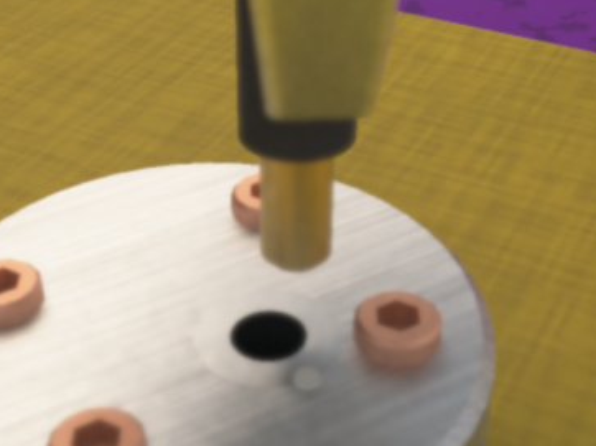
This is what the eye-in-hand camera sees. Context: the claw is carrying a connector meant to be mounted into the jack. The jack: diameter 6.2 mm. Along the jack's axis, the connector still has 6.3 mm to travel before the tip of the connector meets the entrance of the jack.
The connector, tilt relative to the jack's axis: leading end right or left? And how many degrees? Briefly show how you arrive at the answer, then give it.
Leading end at (295, 258)
10 mm back along its center line: (297, 145)
If it were straight, that would be at (294, 148)
The difference has a component of 2.6 px right
At about 13.76 px/mm, that's 2.6 / 13.76 = 0.2 mm
Its tail end leans asin(0.2 / 10) = 1° that way, so its leading end points left
Answer: Left, 1°

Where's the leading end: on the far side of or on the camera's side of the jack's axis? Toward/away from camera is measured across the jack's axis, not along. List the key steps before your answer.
Leading end at (295, 258), jack at (268, 336)
Gap along the axis ≈ 6.3 mm
Pushed straight in, it lands at (296, 320)
Its miss has a component of 15.1 px away from the camera
Scale that way ≈ 8.28 px/mm
Offset = 15.1 / 8.28 = 1.8 mm
Answer: Far side
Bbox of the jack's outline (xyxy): [229, 311, 307, 362]
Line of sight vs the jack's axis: 49°
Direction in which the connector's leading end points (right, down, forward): [0.00, 0.85, 0.52]
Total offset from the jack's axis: 2.9 mm
